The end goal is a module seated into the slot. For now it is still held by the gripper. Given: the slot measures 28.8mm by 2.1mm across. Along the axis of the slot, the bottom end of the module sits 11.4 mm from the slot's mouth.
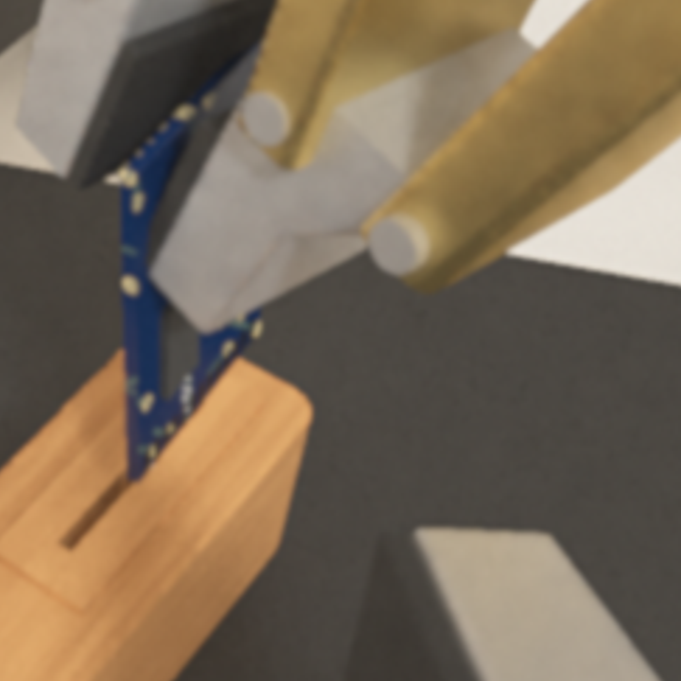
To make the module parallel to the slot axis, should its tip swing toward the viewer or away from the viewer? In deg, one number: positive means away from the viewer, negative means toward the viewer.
2.6
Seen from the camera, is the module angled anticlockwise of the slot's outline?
Yes
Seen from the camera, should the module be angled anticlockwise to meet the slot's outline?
No
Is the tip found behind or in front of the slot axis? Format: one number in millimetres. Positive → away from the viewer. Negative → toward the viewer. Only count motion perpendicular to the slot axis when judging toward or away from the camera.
2.4
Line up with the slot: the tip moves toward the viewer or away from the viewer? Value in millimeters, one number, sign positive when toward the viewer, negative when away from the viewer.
2.4
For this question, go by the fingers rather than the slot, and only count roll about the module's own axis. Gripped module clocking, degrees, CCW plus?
+18.1°
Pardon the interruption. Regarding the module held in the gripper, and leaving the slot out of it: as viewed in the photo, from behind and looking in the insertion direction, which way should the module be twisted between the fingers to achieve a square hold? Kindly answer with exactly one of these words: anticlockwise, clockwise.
clockwise
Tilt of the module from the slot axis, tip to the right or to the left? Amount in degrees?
5.4 deg right
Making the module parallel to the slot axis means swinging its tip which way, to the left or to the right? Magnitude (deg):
5.4 deg left
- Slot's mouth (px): (133, 470)
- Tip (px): (195, 402)
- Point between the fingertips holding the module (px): (188, 185)
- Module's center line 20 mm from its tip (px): (198, 276)
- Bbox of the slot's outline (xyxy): [56, 395, 205, 552]
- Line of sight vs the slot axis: 37.5 deg
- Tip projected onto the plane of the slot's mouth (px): (185, 462)
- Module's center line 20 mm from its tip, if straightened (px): (215, 283)
